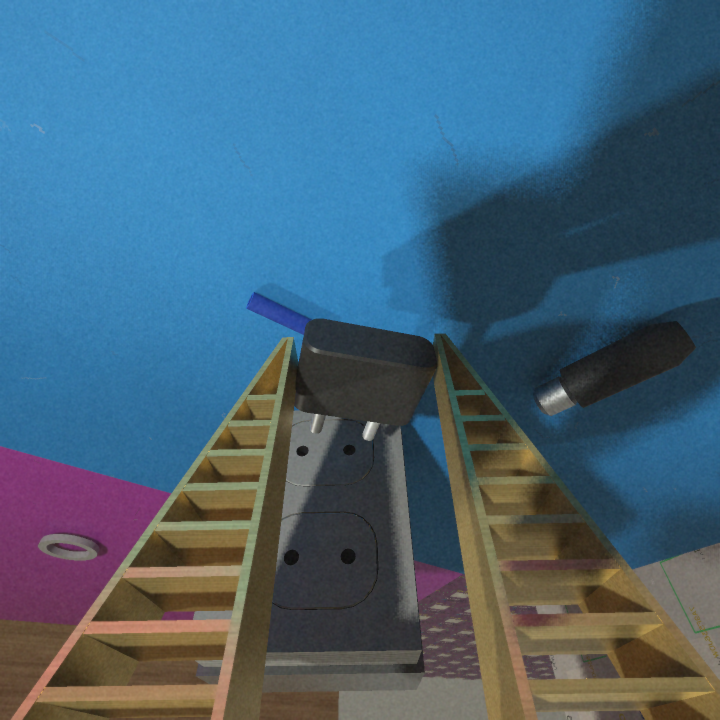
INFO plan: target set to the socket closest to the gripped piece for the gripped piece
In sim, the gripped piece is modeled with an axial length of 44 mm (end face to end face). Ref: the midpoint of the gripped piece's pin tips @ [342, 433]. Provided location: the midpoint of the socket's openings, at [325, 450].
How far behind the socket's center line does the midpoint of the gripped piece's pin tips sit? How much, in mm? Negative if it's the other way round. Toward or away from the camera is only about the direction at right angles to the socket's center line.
-8
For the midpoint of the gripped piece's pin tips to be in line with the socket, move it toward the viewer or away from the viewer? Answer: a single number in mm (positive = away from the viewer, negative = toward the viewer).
8
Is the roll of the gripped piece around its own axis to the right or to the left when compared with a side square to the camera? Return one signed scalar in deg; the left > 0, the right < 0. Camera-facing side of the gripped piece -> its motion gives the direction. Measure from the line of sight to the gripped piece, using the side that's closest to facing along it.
-14
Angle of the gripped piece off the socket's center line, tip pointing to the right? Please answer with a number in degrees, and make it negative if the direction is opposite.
-15
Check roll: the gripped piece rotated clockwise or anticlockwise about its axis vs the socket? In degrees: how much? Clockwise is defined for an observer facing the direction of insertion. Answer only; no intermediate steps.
0°
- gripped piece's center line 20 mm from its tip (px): [354, 396]
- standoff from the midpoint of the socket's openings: 22 mm
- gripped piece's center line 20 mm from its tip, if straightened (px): [338, 396]
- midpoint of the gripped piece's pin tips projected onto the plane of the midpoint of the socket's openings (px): [345, 465]
